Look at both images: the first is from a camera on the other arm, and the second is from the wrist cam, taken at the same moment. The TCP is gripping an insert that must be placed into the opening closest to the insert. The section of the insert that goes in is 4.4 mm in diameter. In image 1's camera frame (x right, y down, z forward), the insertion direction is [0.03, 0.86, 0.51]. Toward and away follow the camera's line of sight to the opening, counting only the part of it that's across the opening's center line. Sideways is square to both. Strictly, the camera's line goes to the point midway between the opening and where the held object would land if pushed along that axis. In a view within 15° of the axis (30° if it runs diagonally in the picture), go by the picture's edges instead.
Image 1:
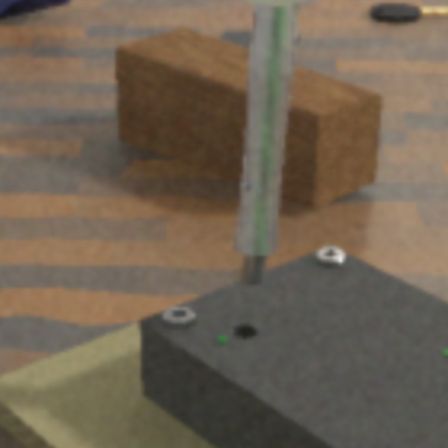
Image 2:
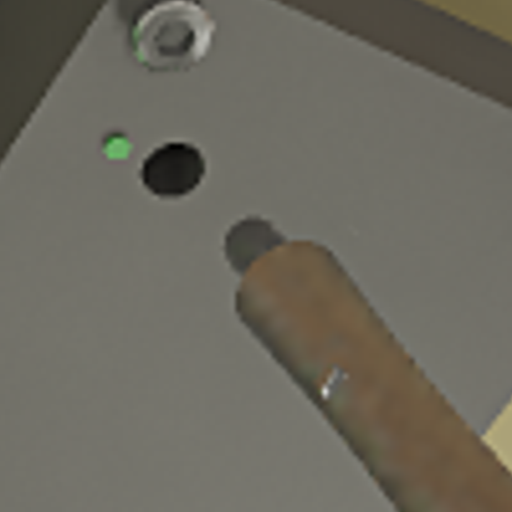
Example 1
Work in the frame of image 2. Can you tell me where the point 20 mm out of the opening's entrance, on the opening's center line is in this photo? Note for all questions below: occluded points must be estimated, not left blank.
[249, 323]
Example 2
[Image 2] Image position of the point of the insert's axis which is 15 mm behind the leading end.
[345, 360]
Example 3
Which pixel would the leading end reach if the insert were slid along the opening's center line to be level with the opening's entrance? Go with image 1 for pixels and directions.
[251, 324]
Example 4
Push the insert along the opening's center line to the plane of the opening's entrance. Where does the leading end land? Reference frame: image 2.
[212, 172]
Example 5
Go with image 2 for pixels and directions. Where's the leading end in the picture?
[247, 239]
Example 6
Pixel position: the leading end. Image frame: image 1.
[252, 281]
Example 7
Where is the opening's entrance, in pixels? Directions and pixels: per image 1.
[244, 331]
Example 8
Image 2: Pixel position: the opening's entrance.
[173, 170]
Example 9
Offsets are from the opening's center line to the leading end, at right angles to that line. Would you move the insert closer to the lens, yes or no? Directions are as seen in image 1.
Yes
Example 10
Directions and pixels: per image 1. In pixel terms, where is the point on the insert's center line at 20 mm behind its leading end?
[261, 178]
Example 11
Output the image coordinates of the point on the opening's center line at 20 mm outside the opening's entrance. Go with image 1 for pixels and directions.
[245, 237]
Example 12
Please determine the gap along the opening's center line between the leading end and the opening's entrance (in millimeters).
9.4
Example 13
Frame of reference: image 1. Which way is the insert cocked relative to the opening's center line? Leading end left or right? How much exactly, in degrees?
3° left
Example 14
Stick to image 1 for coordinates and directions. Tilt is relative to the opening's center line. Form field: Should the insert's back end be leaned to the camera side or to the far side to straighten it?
The back end should be leaned 9° to the camera side.
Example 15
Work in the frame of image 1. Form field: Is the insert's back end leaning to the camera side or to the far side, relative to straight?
The back end leans 9° to the far side.
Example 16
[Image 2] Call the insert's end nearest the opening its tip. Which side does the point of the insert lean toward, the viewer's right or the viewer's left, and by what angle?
The viewer's left, 8°
